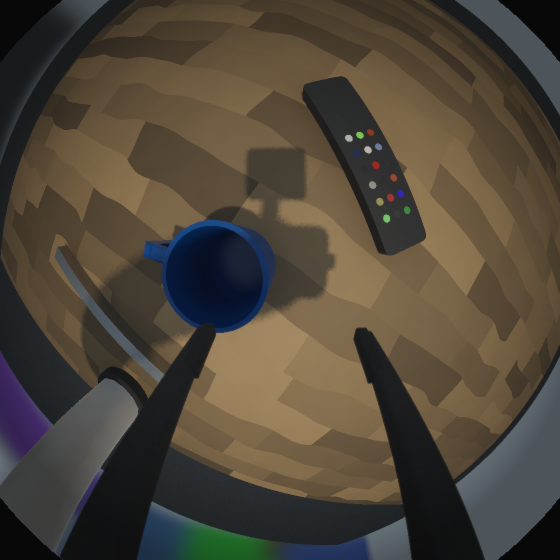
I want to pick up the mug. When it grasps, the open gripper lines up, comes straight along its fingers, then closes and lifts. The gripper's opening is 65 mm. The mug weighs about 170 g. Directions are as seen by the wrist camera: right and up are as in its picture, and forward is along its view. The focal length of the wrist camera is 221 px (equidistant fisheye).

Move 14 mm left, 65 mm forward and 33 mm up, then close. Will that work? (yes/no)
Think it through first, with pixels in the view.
Open fingertips: (221, 266) and (307, 268)
Their height above the table: 42 mm
Way in: clear.
The fingers overlap it by 35 mm from their tips.
Width at the pads: 3 mm
Once gripped, the pads press on it head-on.
Weight: about 170 g
Center of mass: (221, 267)
The pads can hold that.
Answer: yes
